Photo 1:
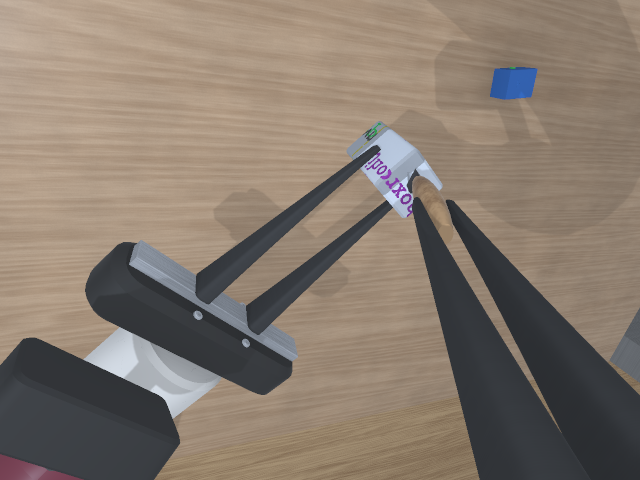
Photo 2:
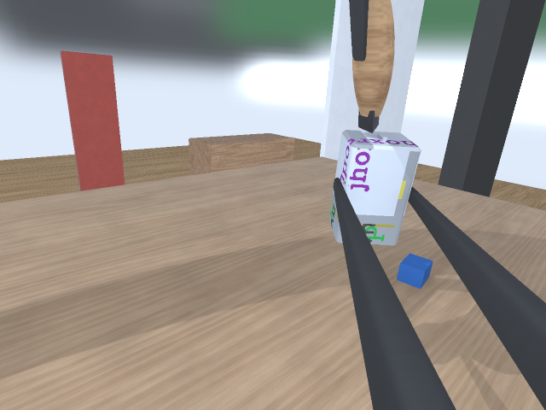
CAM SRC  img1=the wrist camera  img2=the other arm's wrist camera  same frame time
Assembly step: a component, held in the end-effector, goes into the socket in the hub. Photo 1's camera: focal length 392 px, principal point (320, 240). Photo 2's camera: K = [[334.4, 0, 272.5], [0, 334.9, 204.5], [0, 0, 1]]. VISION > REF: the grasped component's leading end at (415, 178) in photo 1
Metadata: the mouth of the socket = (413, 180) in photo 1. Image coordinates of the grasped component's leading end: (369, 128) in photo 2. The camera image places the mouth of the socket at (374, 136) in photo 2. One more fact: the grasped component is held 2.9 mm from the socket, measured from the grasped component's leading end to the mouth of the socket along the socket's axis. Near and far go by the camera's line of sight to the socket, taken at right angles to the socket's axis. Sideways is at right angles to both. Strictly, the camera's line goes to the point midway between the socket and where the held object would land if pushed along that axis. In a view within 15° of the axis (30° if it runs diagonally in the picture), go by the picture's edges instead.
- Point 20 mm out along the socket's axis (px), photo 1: (435, 200)
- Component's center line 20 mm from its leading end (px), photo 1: (425, 197)
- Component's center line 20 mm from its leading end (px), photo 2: (371, 80)
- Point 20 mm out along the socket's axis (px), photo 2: (384, 86)
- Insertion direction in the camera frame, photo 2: [-0.06, 0.89, 0.45]
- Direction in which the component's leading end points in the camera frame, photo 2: [0.13, 0.80, 0.59]
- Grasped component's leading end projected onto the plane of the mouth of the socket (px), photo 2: (368, 135)
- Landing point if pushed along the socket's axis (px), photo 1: (412, 176)

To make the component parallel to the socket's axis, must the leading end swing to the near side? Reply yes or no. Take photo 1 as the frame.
Yes

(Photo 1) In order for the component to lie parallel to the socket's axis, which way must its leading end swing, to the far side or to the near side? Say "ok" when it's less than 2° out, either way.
Near side

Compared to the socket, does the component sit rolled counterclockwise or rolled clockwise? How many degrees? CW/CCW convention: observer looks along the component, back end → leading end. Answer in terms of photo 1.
31° clockwise

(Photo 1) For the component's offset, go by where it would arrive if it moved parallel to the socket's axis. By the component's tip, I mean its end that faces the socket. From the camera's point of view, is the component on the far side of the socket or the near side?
The near side

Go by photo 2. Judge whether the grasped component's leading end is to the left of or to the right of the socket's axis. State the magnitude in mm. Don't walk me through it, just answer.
3 mm left

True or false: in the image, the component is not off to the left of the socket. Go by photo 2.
False
